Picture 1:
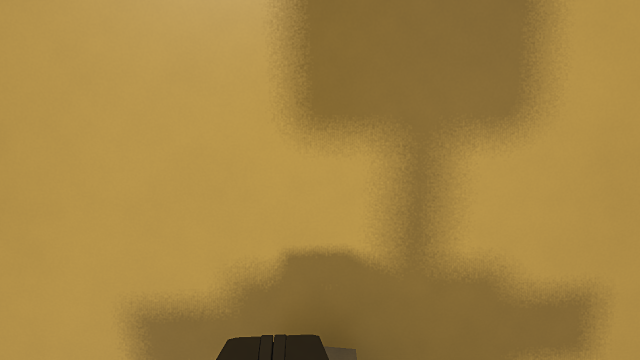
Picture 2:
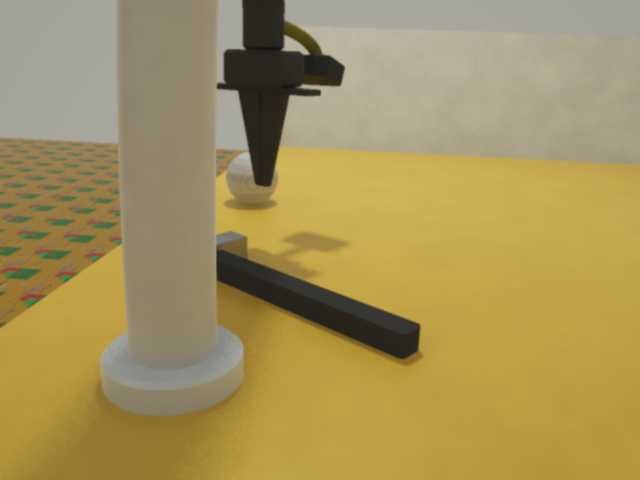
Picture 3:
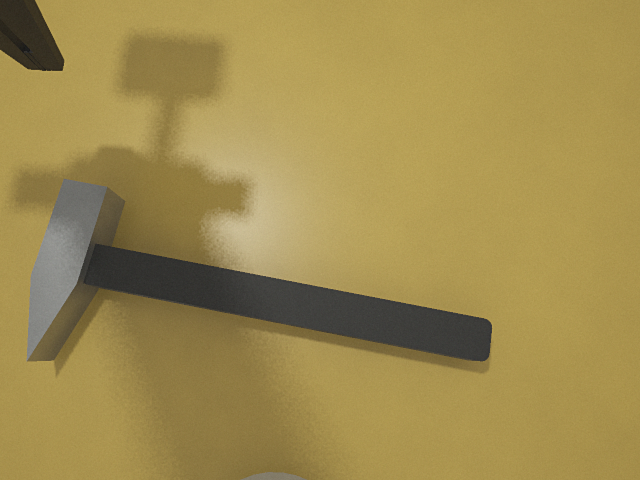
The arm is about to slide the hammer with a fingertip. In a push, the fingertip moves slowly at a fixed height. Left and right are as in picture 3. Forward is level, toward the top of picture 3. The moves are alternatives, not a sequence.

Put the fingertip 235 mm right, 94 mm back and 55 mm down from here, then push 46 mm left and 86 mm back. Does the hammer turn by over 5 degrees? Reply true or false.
true

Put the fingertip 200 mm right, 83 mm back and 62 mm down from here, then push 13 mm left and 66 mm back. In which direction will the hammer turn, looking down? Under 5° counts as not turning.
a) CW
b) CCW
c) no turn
a

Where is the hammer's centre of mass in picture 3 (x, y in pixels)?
(102, 261)

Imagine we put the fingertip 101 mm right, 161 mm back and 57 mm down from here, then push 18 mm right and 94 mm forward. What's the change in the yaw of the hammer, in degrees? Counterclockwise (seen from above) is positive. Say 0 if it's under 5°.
31

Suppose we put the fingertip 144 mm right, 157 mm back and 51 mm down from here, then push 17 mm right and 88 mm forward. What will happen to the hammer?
It slides, and turns counterclockwise by about 25° (seen from above).

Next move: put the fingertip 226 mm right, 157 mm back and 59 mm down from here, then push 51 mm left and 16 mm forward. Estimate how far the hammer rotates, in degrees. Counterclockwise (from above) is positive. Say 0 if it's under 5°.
0
